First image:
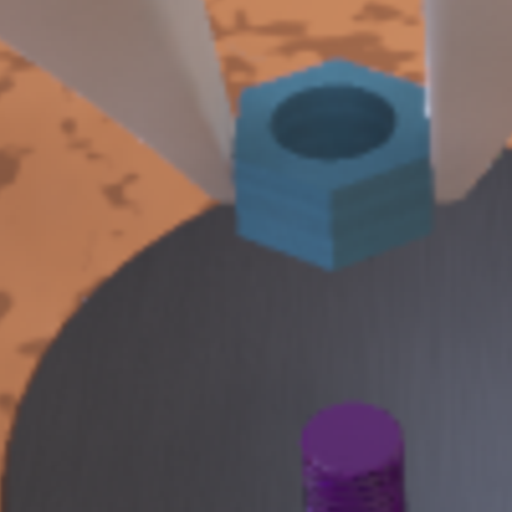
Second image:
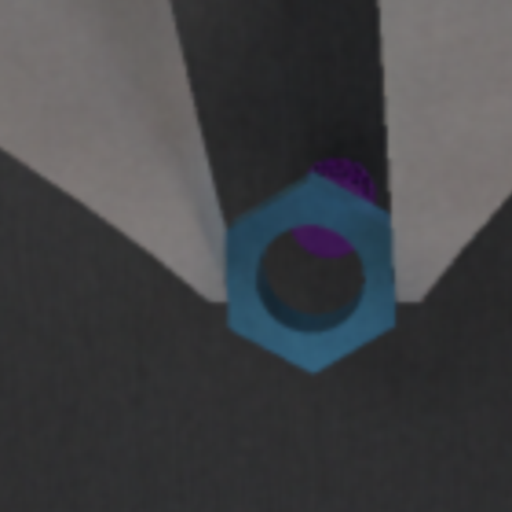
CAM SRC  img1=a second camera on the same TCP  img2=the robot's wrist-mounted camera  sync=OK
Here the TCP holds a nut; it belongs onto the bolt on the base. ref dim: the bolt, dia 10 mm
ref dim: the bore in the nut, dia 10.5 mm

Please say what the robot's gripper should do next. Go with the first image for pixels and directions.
It's lined up and straight, so guide it straight on.
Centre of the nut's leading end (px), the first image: (337,202)
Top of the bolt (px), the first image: (351,436)
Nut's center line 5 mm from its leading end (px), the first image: (335,155)
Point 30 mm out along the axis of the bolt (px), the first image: (338,186)
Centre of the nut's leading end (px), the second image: (315,263)
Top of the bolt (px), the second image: (329,218)
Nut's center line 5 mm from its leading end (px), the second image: (312,272)
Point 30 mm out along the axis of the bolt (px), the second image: (313,265)
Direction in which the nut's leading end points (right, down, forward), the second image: [0.00, -0.23, 0.97]
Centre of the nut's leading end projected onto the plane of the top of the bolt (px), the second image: (330,219)
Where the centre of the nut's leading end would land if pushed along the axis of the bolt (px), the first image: (350,435)
